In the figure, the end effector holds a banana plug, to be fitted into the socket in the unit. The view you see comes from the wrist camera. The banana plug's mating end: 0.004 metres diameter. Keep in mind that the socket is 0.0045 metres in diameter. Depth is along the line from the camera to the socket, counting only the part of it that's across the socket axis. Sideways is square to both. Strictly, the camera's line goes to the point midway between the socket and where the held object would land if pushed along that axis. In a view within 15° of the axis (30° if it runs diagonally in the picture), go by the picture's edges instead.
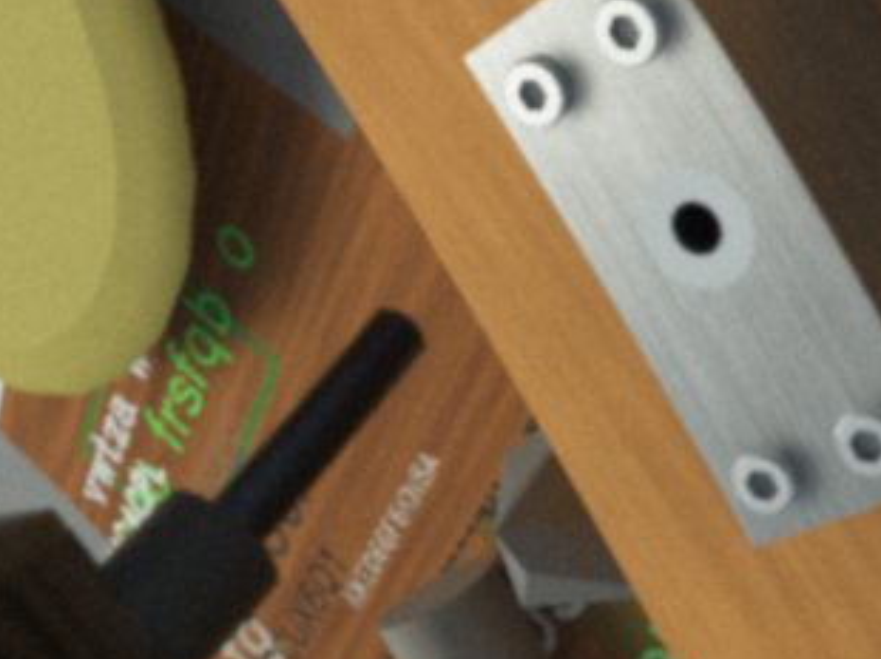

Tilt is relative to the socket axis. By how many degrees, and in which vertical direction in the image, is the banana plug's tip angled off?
13° up

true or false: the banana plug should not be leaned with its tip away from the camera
false

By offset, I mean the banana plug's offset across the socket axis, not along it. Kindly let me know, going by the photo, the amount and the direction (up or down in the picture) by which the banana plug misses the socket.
Up, 7.4 mm

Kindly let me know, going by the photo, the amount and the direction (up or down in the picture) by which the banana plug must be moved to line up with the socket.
Down, 7.4 mm

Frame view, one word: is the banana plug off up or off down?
up
